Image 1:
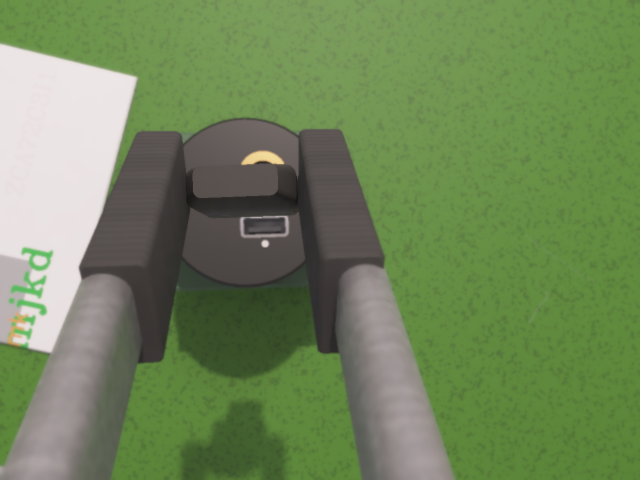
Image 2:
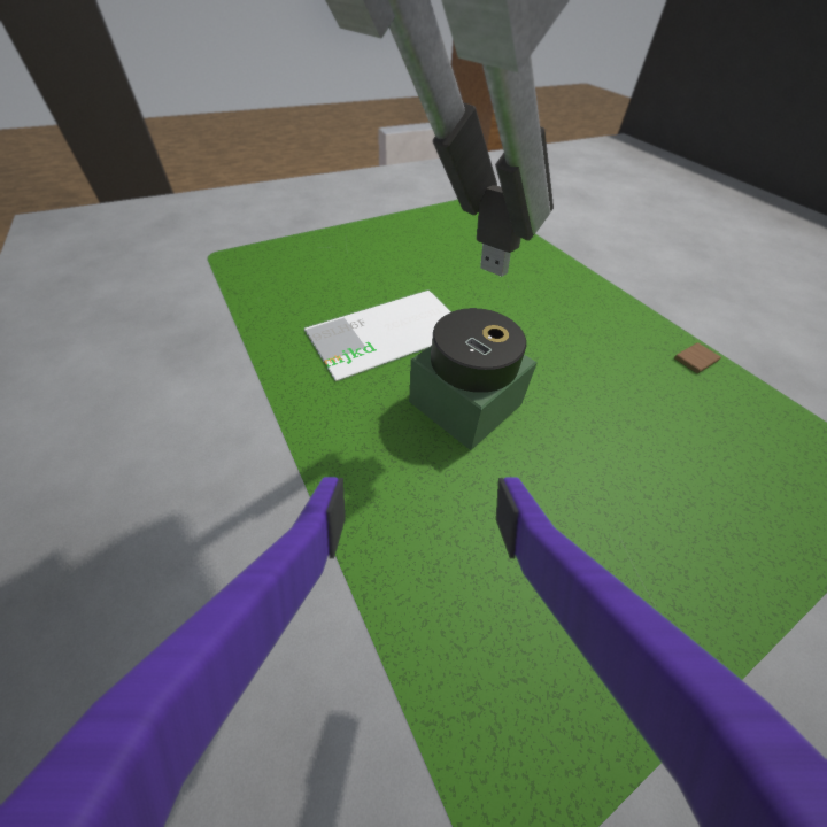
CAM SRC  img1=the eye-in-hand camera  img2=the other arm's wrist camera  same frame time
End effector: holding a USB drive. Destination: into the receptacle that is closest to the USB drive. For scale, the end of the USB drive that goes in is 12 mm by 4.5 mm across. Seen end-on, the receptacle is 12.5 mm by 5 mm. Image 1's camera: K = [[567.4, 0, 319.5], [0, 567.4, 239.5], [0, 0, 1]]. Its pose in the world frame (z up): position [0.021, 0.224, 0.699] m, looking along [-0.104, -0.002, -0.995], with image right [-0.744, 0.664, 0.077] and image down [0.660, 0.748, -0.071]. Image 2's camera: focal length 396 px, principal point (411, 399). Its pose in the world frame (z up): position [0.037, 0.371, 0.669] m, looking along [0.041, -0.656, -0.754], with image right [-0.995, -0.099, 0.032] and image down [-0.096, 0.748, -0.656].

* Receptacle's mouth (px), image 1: (264, 226)
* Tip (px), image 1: (259, 206)
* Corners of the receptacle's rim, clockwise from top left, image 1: (243, 218), (285, 217), (286, 233), (243, 235)
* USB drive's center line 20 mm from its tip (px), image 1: (246, 193)
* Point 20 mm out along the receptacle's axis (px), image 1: (263, 218)
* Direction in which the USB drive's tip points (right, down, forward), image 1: [0.01, 0.07, 1.00]
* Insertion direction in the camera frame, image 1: [-0.08, 0.07, 0.99]
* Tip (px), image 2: (493, 270)
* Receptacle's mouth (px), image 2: (478, 346)
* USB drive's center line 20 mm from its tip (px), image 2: (499, 225)
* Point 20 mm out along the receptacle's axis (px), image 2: (484, 315)
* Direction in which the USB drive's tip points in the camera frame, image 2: [0.03, 0.70, 0.71]
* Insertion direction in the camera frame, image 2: [-0.03, 0.66, 0.75]
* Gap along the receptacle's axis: 44.0 mm
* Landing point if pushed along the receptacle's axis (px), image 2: (478, 345)
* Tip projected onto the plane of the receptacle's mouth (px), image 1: (264, 225)

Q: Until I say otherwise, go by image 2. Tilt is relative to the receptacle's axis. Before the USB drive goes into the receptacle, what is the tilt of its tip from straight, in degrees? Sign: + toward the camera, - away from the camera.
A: +2.7°

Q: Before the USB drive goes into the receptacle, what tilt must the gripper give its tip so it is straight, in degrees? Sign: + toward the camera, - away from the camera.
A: -2.7°

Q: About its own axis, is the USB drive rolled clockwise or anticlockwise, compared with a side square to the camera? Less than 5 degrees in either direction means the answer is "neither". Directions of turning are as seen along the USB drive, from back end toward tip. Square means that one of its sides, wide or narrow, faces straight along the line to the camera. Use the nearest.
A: Clockwise

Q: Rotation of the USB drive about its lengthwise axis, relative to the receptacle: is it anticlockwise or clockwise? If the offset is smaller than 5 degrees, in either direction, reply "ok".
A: ok

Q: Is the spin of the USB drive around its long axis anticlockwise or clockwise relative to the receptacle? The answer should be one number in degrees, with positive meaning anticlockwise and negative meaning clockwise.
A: 0.0
